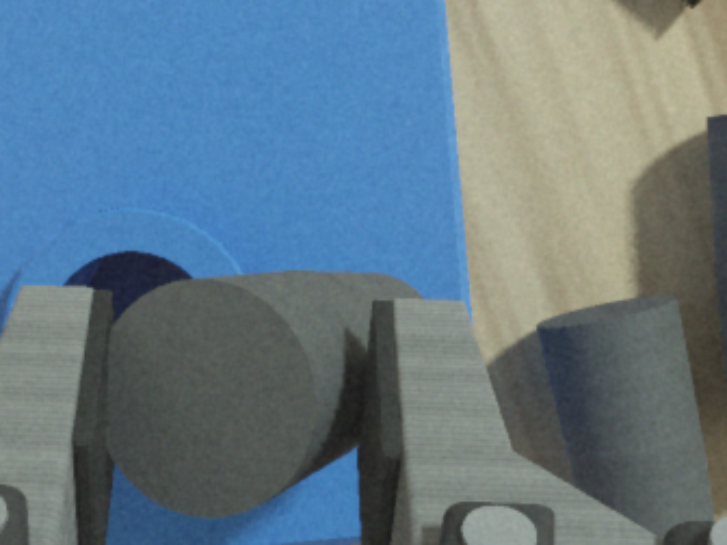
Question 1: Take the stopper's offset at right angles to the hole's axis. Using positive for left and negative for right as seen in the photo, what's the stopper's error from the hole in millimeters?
-23.1 mm
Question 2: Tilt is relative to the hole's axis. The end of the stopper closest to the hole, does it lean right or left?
It leans right.
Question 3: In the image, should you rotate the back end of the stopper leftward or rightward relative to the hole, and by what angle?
Rightward, 21°
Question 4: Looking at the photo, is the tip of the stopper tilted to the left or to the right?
To the right.
